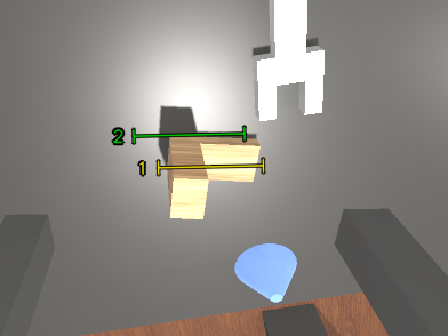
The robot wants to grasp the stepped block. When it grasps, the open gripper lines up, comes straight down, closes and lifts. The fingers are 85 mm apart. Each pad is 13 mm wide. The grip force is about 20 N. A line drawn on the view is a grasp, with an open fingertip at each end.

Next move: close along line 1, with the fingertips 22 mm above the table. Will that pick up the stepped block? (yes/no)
yes
